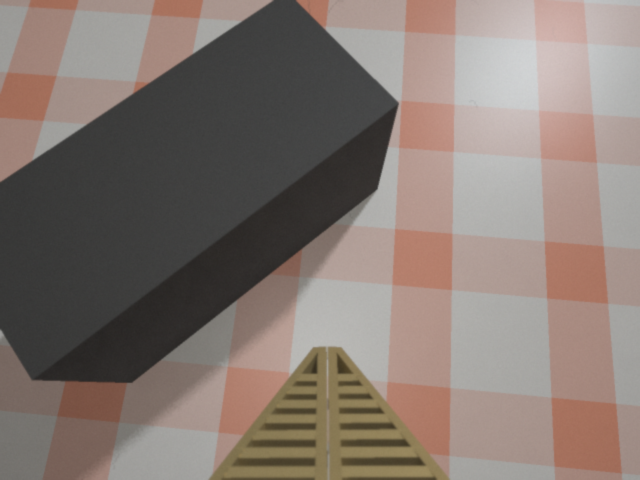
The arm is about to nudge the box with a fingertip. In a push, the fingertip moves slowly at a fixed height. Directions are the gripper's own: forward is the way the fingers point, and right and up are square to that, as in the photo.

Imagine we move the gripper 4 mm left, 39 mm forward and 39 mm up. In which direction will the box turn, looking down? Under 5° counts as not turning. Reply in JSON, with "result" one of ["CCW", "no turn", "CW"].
{"result": "CCW"}

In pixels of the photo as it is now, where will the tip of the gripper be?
(308, 148)
